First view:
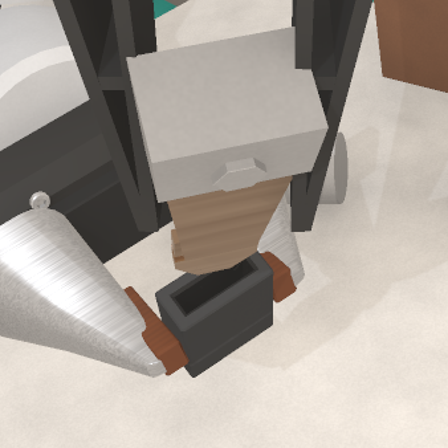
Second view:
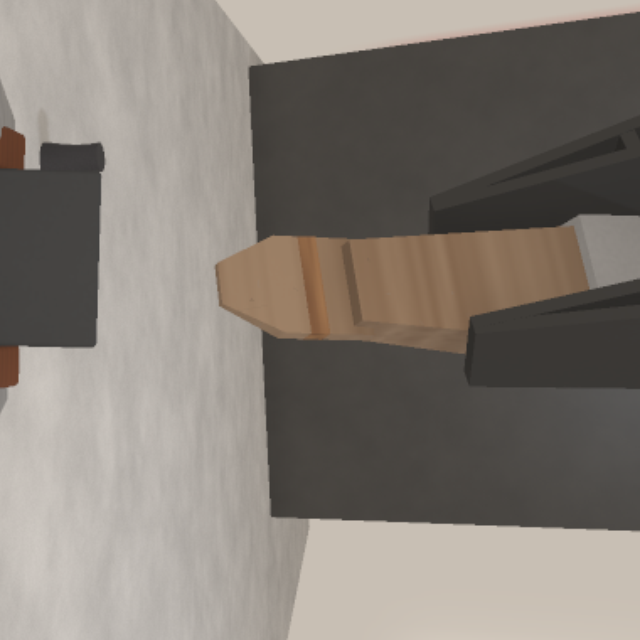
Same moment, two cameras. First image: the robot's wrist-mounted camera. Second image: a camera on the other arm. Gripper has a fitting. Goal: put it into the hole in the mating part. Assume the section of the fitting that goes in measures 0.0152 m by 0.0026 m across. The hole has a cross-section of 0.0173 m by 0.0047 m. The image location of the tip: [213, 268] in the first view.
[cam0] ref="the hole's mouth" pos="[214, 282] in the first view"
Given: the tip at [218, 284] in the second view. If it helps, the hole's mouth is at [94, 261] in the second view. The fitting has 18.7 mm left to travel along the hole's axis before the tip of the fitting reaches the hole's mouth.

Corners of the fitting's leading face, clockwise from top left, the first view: [196, 269], [229, 262], [230, 267], [197, 275]
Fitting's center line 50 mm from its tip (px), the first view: [221, 159]
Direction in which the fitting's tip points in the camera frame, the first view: [-0.08, 0.28, 0.96]
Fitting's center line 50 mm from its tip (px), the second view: [526, 295]
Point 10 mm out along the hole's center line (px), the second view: [166, 263]
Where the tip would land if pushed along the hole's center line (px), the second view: [88, 280]
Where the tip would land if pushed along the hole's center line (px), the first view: [218, 307]

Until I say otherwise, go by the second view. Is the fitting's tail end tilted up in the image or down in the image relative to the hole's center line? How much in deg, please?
Down, 1°

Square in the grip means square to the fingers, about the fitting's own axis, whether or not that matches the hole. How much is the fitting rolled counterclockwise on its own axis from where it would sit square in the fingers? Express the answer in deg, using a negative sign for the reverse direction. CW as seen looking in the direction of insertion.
14

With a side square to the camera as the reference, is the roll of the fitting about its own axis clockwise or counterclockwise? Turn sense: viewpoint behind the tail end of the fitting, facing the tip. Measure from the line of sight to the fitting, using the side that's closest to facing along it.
Clockwise

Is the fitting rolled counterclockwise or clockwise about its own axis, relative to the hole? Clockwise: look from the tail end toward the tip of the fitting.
Clockwise

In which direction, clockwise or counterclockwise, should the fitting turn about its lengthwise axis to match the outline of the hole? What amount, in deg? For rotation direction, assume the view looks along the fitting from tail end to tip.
Counterclockwise, 21°

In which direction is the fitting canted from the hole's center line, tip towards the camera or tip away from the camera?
Towards

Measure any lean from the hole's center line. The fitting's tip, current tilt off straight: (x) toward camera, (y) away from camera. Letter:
x

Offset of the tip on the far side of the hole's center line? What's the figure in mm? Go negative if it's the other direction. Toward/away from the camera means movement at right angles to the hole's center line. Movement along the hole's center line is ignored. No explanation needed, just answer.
5.0
